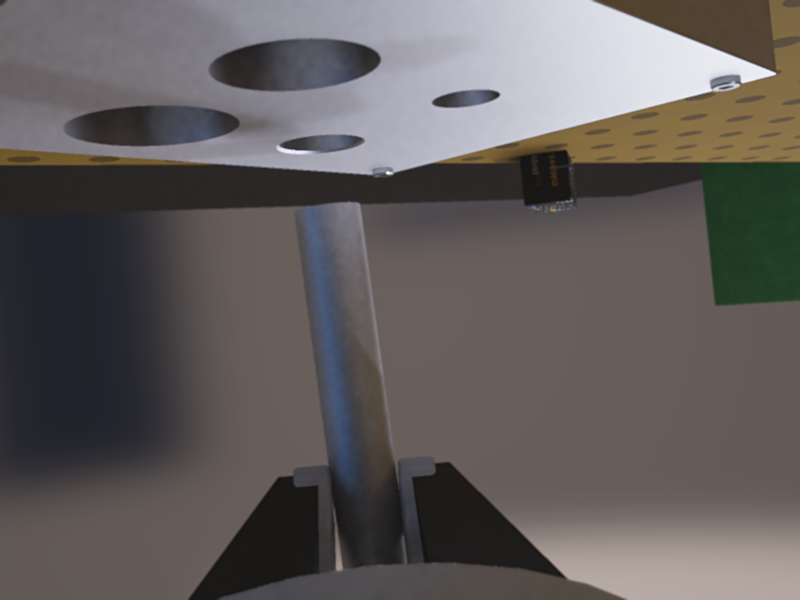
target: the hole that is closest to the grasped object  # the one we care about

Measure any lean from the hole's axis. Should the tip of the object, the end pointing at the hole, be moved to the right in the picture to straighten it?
Yes
